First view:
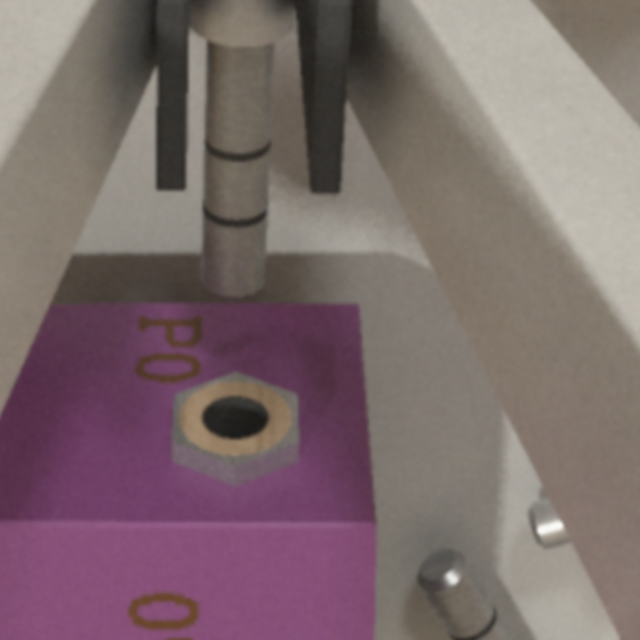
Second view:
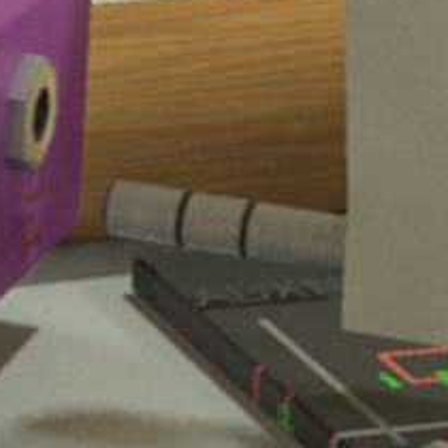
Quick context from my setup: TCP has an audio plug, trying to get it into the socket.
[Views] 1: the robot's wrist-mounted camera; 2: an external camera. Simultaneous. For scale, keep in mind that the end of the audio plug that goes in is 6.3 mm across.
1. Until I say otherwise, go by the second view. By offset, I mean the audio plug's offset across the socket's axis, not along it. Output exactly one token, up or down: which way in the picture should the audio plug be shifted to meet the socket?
up
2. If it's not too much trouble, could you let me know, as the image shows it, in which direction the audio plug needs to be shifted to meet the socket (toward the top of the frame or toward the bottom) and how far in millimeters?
Toward the top of the frame, 9 mm
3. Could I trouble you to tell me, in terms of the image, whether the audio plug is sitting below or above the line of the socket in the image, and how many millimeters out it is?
Below, 9 mm
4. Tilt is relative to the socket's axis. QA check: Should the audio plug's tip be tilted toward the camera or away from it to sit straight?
The tip should be tilted 2° toward the camera.
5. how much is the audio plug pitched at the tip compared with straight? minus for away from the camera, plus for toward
-2°
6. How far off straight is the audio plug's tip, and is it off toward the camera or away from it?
2°, away from the camera
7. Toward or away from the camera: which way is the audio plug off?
Away from the camera
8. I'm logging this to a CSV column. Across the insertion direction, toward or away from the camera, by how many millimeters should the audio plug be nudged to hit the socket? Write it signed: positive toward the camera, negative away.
3
